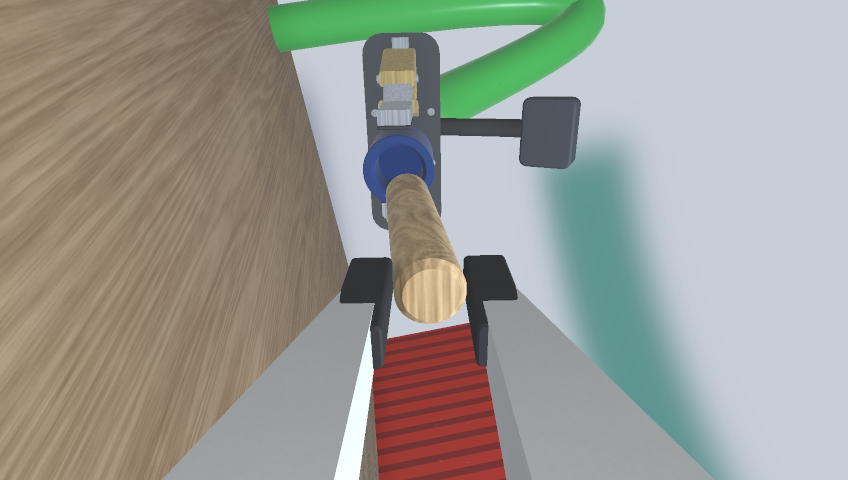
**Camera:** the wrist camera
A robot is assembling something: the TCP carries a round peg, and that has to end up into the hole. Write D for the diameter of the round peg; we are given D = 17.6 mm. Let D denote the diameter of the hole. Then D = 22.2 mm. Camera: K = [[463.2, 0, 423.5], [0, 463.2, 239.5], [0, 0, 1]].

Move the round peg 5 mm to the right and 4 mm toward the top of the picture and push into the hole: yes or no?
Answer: No. That move goes the wrong way. Tilt the round peg's back end 6 deg to the left, pivoting on its tip. Shift the round peg 5 mm to the left and 4 mm toward the top of the picture. Then push it straight in.
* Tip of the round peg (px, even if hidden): (406, 193)
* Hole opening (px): (398, 171)
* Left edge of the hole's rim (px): (374, 171)
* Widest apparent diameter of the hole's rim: 49 px
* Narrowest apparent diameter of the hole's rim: 47 px
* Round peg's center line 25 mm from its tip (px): (411, 212)
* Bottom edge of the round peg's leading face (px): (407, 209)
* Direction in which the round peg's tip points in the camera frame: [-0.10, -0.36, 0.93]

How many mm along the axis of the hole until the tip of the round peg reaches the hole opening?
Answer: Unclear from nearly end-on: probably 5 to 28 mm. A look from the side would help.
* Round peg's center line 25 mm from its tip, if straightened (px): (404, 213)
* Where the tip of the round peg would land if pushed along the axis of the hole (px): (408, 178)
